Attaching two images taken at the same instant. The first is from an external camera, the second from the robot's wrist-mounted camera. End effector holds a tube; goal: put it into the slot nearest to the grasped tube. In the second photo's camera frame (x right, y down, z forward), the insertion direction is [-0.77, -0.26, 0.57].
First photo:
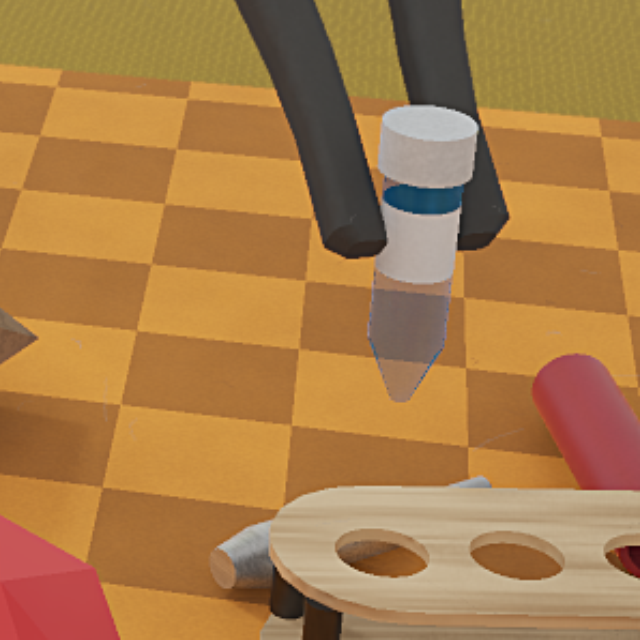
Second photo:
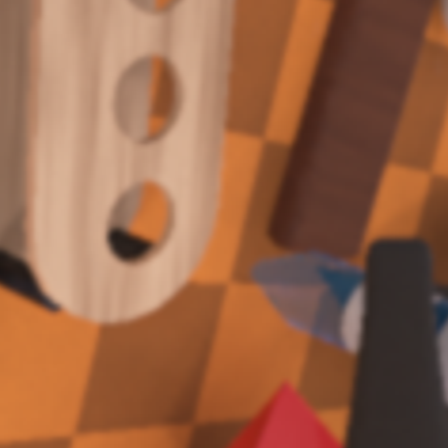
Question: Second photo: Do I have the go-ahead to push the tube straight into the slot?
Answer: Yes. It's lined up and straight, so slide it straight in.
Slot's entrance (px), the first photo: (382, 552)
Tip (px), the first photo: (399, 398)
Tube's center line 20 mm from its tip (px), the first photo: (414, 264)
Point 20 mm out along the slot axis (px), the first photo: (396, 425)
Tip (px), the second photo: (257, 270)
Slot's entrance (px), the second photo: (141, 223)
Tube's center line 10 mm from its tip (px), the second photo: (312, 292)
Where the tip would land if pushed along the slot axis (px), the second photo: (141, 223)
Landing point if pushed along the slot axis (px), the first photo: (382, 552)
